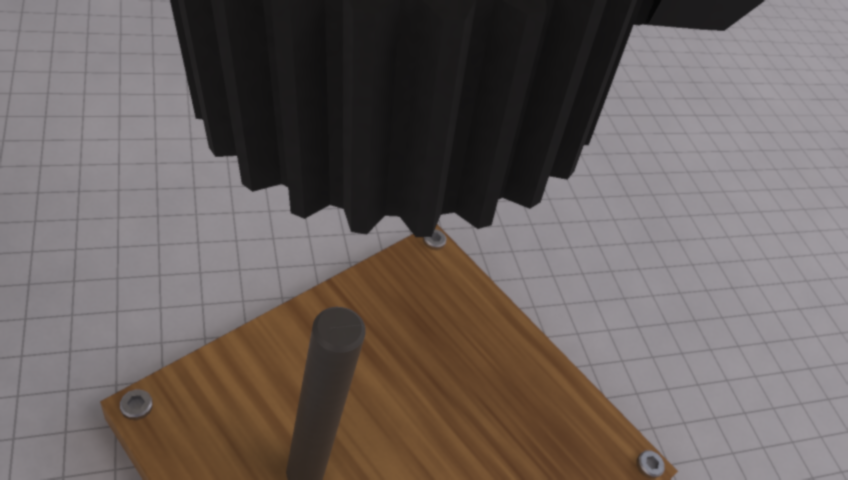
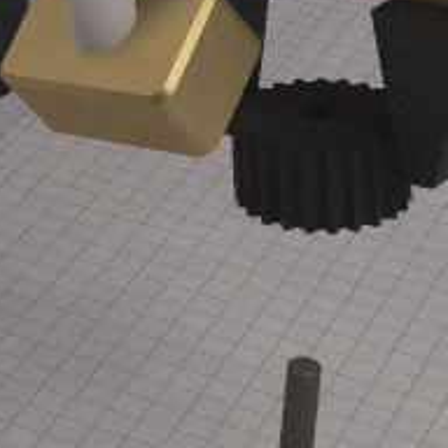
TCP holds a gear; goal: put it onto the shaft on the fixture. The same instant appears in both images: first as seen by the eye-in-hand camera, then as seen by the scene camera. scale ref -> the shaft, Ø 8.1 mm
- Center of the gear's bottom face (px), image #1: x=397, y=82
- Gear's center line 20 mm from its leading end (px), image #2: x=319, y=116
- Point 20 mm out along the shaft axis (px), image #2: x=312, y=293
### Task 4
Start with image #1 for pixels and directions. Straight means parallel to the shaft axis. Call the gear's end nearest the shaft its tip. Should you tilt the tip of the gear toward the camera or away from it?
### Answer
toward
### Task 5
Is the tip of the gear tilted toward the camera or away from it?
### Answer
away
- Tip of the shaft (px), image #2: x=304, y=364
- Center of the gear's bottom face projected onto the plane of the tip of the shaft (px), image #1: x=339, y=326
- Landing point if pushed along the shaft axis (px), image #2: x=305, y=364
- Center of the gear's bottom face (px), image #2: x=322, y=195
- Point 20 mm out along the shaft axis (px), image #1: x=359, y=245
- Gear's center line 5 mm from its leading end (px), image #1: x=401, y=40
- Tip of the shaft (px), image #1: x=339, y=326
